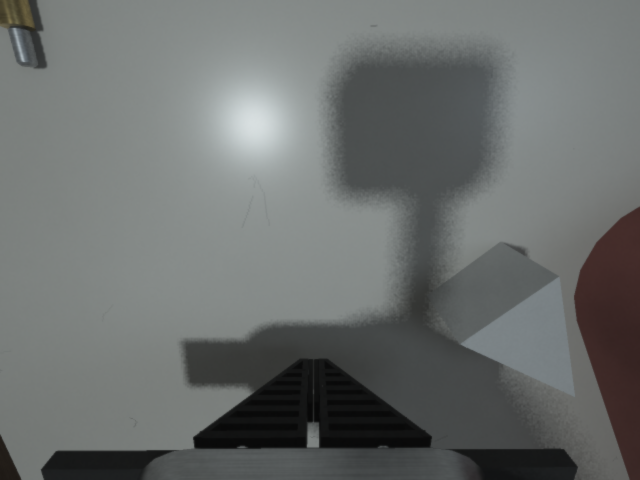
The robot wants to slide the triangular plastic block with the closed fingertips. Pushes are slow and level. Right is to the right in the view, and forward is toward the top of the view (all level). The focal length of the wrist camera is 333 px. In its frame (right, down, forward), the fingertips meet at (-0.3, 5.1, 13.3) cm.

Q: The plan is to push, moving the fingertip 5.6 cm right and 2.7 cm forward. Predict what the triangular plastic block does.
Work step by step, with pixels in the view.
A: The push goes from (313, 367) to (462, 307).
In the view, it goes mostly right.
The center of mass is at (503, 314).
The push's line passes above the center of mass.
Pushing right, above the center of mass, turns it clockwise.
Answer: It slides, and turns clockwise by about 35° (seen from above).

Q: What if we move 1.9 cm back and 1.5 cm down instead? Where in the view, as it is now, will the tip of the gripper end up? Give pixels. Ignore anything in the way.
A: (314, 380)
